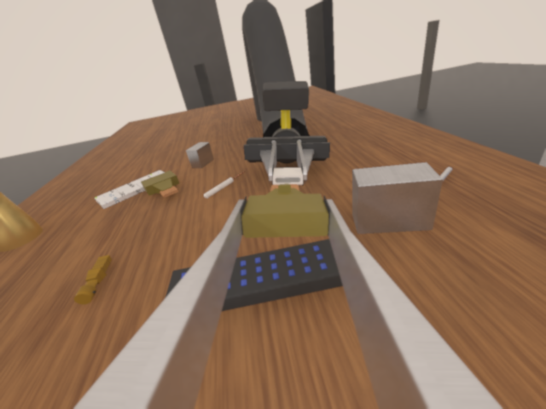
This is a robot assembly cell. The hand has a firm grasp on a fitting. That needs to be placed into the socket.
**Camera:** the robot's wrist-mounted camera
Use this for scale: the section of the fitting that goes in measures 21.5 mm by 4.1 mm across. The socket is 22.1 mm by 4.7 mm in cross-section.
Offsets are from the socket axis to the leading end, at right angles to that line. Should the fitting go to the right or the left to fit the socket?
It should go to the right.
